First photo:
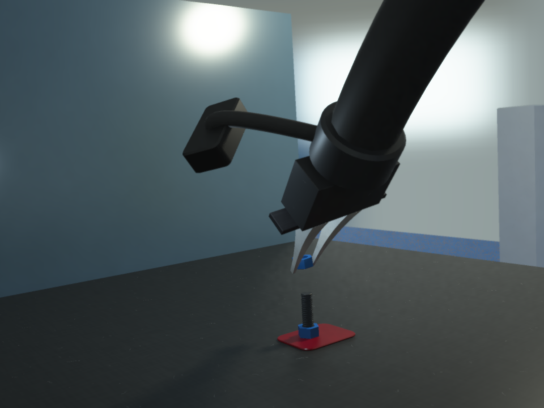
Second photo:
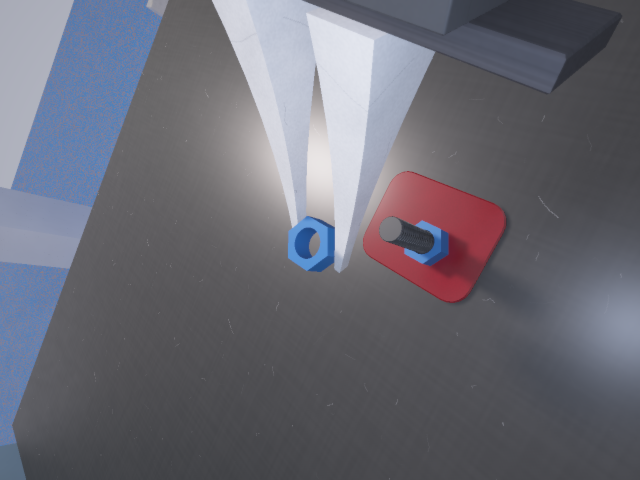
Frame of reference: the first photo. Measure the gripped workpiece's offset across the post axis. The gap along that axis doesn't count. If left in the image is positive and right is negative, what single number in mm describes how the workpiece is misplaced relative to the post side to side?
+1.7 mm
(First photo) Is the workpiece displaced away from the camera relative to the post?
Yes
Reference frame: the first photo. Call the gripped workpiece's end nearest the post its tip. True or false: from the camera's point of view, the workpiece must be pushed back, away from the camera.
False
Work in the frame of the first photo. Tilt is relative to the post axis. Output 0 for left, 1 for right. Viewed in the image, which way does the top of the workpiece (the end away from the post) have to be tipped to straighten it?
1
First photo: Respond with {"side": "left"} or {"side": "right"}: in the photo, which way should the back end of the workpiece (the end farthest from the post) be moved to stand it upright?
{"side": "right"}
